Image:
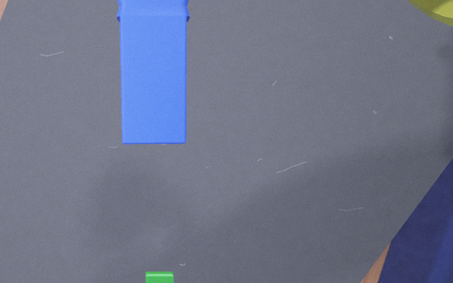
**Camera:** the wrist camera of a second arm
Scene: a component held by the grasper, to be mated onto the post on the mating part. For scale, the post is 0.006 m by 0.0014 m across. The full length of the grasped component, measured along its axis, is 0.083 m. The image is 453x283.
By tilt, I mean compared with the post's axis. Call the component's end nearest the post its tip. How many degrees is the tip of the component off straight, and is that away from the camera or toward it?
13°, toward the camera

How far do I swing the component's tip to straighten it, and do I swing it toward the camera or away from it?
13°, away from the camera

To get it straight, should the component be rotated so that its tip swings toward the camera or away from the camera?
Away from the camera

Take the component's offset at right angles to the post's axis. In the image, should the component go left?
No

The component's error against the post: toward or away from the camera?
Away

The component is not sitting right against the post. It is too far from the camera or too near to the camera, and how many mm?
Too far from the camera, by 0.7 mm.

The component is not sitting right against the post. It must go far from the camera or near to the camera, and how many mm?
Near to the camera, by 0.7 mm.
